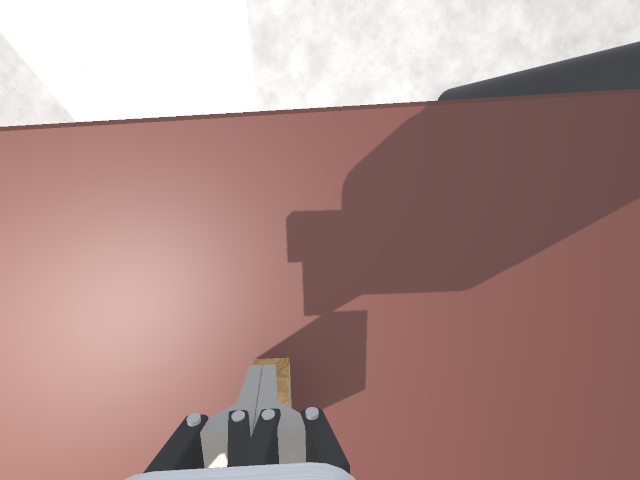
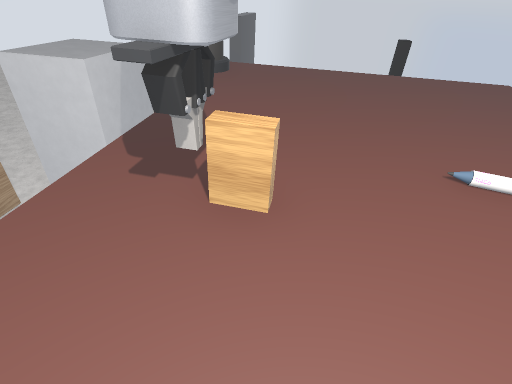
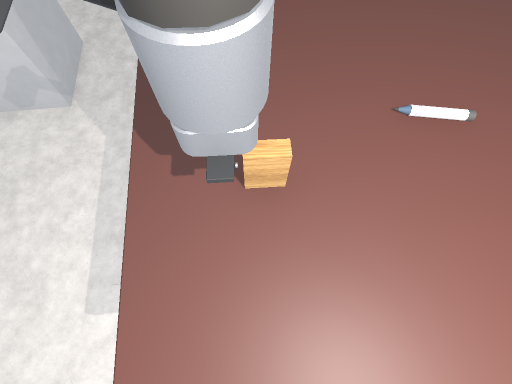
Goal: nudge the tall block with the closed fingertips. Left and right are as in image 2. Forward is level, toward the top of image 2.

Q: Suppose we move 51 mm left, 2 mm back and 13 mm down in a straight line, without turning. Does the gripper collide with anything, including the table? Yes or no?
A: No
